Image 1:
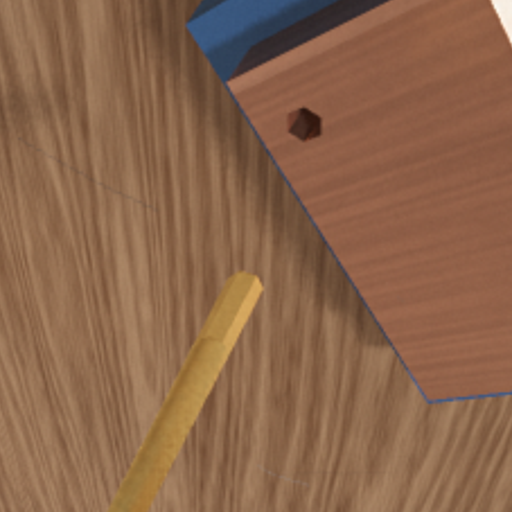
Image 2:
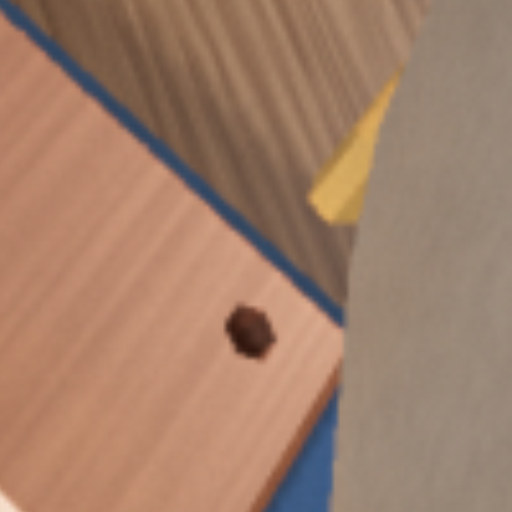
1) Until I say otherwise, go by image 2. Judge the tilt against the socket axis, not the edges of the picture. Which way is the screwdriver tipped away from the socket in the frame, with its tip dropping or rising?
dropping

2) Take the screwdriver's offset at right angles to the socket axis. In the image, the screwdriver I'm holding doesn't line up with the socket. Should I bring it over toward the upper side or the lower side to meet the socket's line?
lower

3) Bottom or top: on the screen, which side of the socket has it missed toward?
top

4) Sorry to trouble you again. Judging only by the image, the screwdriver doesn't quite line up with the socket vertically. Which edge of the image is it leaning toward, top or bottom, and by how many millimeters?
Top, 4 mm

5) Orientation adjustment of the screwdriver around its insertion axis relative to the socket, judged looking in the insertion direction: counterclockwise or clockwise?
clockwise

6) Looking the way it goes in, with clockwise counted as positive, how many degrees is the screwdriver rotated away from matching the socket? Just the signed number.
-15.8

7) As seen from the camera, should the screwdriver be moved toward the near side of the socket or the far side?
far
